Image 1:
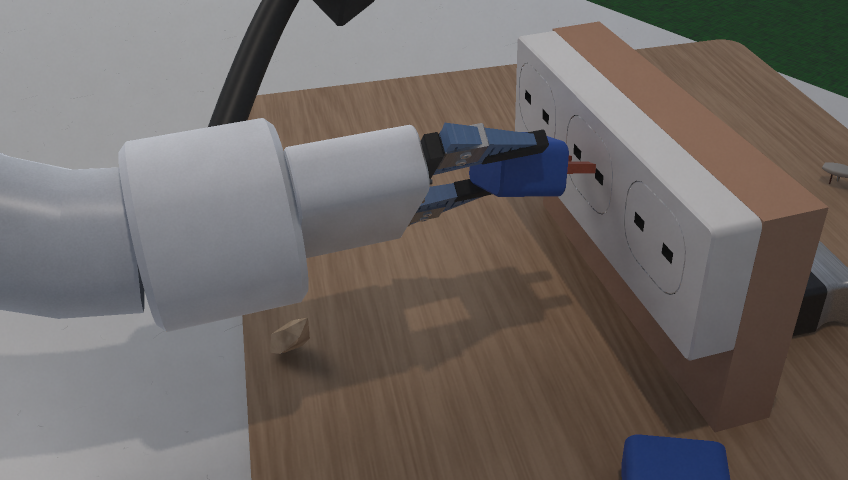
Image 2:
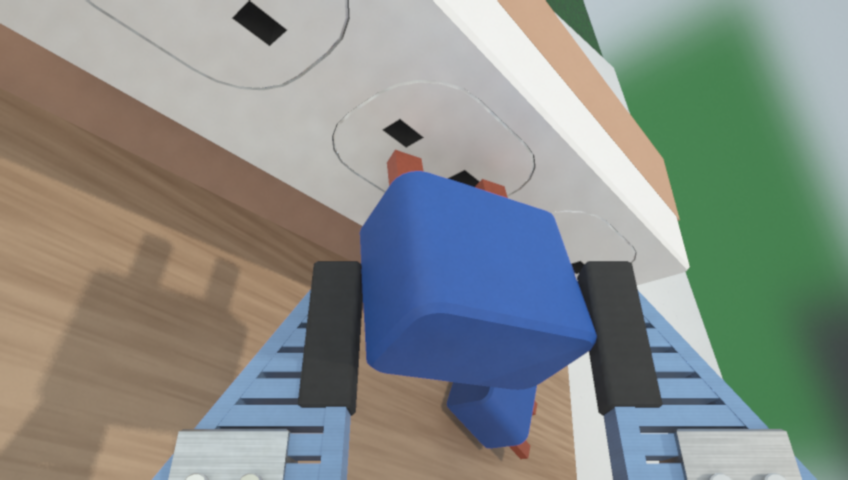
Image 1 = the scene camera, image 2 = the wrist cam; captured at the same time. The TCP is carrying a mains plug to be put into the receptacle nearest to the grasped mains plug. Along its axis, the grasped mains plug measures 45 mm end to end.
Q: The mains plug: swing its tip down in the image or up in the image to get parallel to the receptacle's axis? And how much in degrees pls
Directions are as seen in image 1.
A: Up, 10°

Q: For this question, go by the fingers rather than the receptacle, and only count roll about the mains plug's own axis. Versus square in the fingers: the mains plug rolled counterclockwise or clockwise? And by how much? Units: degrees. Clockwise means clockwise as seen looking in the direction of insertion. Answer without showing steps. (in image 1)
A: Clockwise, 29°

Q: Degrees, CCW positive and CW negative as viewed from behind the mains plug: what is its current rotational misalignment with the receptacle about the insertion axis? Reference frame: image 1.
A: 20°

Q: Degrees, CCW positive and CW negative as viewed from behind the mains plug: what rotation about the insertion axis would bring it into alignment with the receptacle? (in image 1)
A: -20°

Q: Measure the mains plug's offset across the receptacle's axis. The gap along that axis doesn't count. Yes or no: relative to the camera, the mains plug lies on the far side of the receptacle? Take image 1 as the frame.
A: No

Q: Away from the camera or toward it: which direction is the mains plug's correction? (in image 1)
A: Away from the camera.

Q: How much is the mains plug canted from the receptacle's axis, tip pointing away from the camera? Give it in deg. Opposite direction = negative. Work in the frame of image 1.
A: 5
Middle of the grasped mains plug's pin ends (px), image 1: (580, 163)
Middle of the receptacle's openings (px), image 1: (587, 164)
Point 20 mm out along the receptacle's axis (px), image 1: (545, 172)
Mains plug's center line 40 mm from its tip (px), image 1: (495, 163)
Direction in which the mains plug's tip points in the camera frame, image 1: [0.95, -0.03, 0.31]
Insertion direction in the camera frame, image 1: [0.96, -0.20, 0.21]
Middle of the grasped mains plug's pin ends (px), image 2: (447, 173)
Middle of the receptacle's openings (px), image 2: (436, 159)
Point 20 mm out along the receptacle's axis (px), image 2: (435, 234)
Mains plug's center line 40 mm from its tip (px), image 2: (480, 333)
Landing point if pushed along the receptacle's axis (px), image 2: (447, 158)
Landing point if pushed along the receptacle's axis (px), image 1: (589, 161)

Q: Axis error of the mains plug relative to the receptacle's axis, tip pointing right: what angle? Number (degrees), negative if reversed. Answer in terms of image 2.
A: -8

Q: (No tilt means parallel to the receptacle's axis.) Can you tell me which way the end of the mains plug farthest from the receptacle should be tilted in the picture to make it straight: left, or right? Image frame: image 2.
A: Left
